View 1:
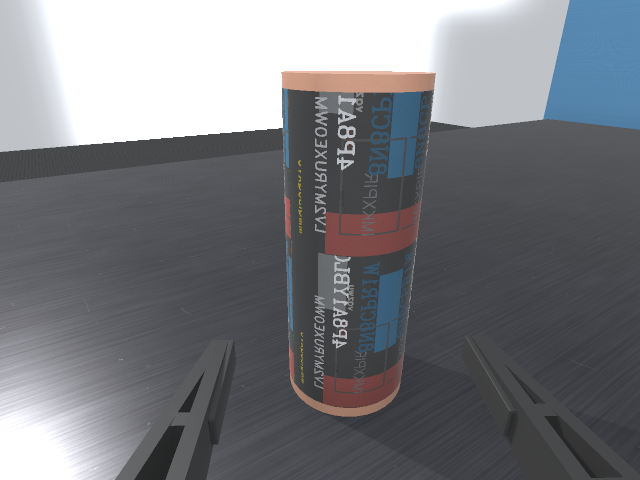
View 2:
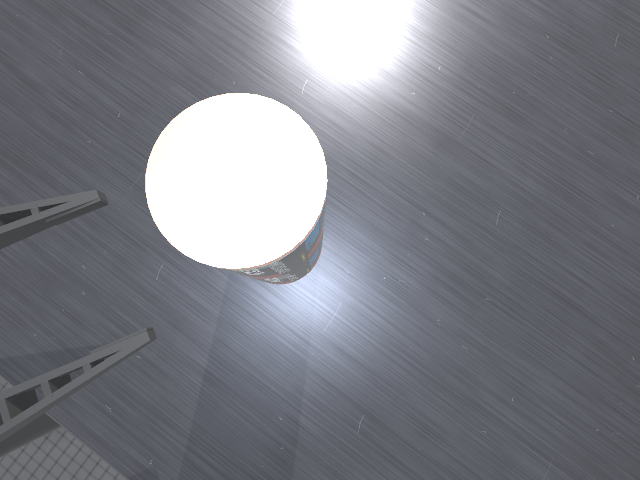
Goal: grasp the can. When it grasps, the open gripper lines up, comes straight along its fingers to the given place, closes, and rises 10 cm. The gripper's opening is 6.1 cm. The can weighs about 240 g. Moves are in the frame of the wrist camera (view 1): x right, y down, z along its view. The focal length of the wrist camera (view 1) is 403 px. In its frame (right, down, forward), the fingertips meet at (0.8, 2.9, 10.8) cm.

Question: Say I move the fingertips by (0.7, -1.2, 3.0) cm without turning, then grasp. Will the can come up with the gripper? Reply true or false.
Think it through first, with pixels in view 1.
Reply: Open fingertips: (273, 290) and (451, 288)
Their height above the table: 6.6 cm
Way in: clear.
Between the pads: nothing. They close 0.7 cm short of it.
Answer: false

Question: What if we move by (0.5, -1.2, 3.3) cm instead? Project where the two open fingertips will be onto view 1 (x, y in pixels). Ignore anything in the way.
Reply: (270, 290) and (444, 287)

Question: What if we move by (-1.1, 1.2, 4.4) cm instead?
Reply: (230, 349) and (392, 346)
